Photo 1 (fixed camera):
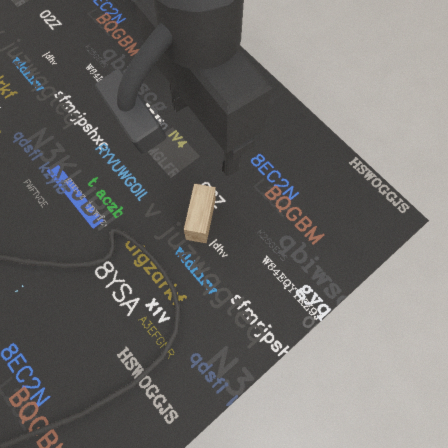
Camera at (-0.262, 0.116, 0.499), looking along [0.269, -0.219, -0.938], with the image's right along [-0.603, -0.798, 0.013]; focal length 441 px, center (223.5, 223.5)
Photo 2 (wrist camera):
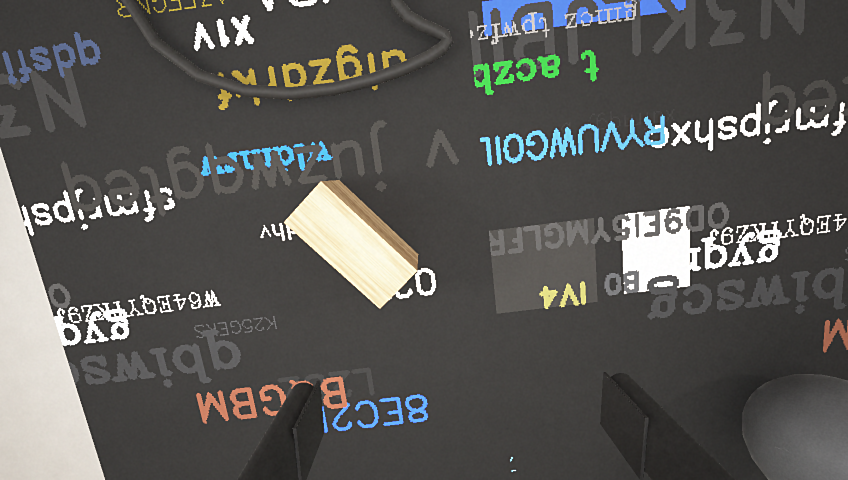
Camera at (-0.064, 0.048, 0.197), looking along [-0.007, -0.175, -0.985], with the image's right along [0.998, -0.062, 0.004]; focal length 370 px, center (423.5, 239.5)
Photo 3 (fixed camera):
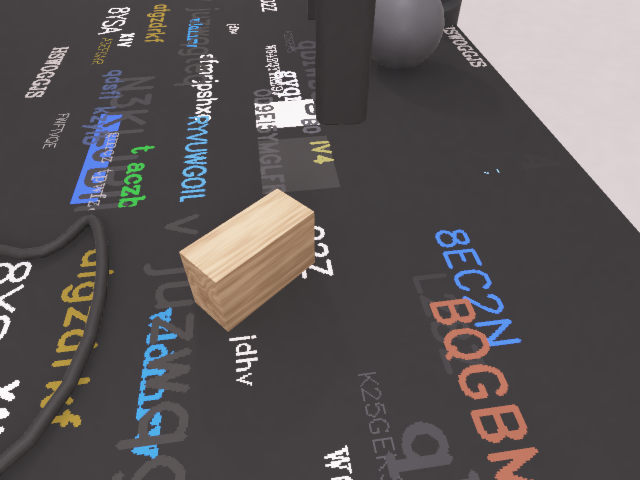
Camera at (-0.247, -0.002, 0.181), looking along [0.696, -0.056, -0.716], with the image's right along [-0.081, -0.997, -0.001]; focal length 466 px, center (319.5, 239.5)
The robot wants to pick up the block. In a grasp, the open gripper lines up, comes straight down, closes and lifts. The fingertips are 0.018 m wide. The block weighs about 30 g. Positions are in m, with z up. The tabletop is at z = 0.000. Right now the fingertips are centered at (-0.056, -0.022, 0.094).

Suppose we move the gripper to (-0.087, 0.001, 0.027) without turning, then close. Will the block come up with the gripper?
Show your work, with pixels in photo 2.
Open fingertips: (290, 279) and (471, 273)
Their height above the table: 0.027 m
Way in: clear.
The fingers overlap it by 0.008 m from their tips.
Width at the pads: 0.035 m
Once gripped, the pads press on it about 10° from head-on.
Weight: about 30 g
Center of mass: (358, 240), 0.019 m horizontally from the middle of where it's gripped
The pads can hold that.
Answer: Yes
